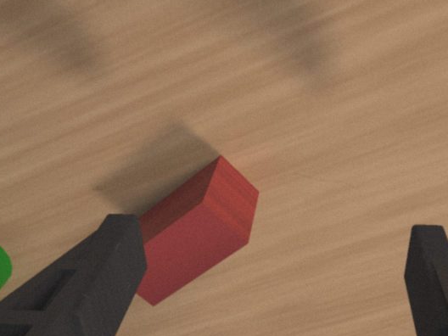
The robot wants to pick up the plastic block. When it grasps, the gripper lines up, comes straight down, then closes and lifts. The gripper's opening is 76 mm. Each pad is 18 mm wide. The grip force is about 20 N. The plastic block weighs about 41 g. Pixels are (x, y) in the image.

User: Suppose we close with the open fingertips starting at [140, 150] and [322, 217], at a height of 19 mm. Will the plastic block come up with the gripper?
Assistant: No.
